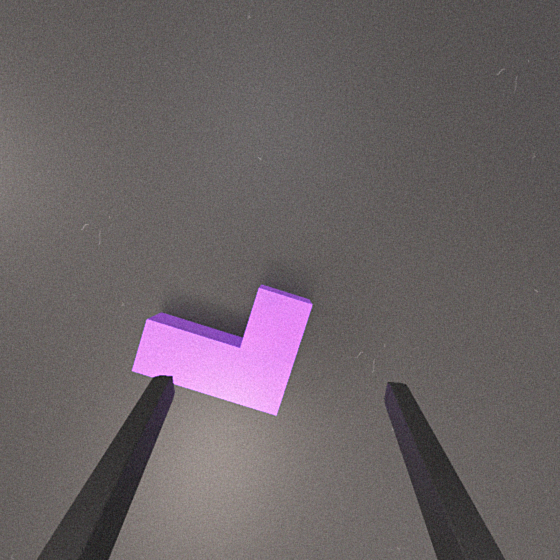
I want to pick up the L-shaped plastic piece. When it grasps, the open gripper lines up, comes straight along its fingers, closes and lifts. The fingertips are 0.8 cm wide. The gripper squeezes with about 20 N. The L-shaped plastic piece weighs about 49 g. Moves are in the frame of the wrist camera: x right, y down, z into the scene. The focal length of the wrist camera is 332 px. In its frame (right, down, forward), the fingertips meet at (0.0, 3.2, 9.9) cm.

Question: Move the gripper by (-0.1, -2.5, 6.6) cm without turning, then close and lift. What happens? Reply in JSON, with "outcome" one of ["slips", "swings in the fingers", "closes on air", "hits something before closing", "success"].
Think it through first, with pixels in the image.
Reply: Open fingertips: (214, 291) and (341, 295)
Their height above the table: 1.4 cm
Way in: clear.
The fingers overlap it by 0.7 cm from their tips.
Width at the pads: 2.7 cm
Once gripped, the pads press on it about 10° from head-on.
Weight: about 49 g
Center of mass: (233, 350)
The pads can hold that.
Answer: {"outcome": "success"}

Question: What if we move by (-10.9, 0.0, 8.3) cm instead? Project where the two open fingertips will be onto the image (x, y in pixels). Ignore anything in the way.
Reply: (23, 336) and (138, 340)

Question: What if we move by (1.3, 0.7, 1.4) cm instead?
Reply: (224, 390) and (410, 396)

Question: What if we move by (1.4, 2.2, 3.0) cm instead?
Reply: (234, 417) and (397, 422)

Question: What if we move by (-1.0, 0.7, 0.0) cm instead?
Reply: (141, 408) and (352, 415)

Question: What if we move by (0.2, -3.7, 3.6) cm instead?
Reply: (207, 265) and (362, 269)

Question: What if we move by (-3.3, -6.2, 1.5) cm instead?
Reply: (90, 190) and (274, 195)
